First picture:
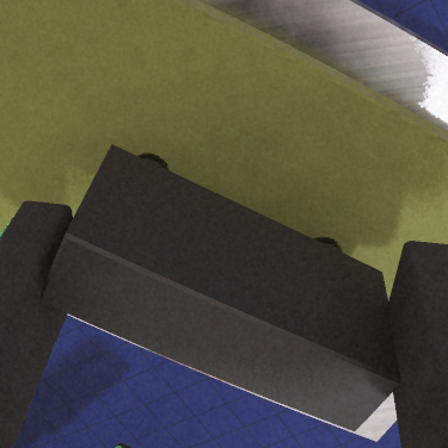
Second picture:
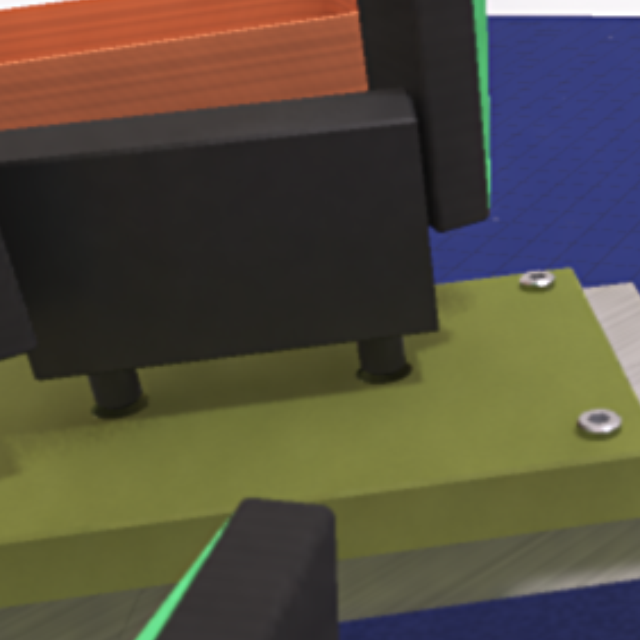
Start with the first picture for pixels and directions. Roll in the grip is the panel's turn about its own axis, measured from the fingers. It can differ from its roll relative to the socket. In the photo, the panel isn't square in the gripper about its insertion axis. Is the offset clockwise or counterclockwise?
Clockwise

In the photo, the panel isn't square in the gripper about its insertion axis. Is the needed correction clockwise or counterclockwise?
Counterclockwise

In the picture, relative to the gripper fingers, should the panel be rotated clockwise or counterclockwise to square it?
It should be rotated counterclockwise.

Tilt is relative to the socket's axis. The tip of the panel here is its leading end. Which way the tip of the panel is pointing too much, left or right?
It points too much to the right.

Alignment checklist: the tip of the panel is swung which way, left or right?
right

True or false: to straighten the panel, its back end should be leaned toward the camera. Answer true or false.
true

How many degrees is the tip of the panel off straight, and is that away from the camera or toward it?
4°, toward the camera
